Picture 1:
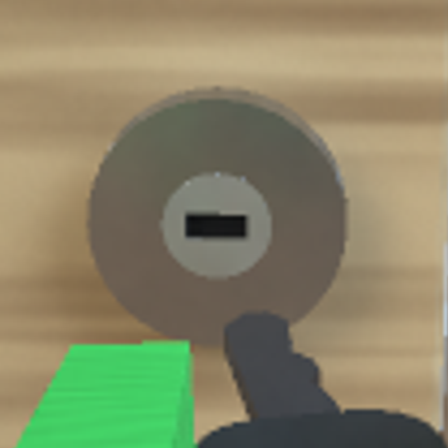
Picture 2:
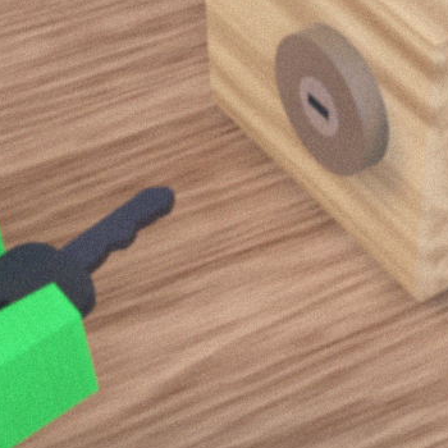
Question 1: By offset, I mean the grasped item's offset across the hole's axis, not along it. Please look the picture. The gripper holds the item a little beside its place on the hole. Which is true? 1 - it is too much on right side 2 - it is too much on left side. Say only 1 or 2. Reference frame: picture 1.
1
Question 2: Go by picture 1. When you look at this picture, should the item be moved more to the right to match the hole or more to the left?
left
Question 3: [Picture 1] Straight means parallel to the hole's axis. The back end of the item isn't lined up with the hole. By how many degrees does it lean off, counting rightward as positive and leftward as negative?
+11°
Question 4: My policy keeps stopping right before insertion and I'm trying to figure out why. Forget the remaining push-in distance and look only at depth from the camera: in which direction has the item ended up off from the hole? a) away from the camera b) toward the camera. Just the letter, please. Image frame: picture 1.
b
